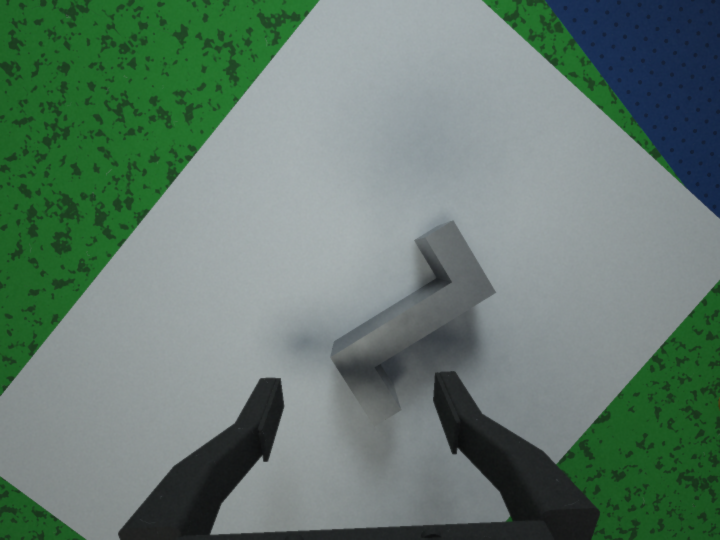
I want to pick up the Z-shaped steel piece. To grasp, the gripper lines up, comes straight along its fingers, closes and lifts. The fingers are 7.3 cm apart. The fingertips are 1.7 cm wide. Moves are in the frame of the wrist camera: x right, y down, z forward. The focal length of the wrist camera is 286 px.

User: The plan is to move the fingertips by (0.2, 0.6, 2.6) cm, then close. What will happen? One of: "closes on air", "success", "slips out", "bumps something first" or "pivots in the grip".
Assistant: success
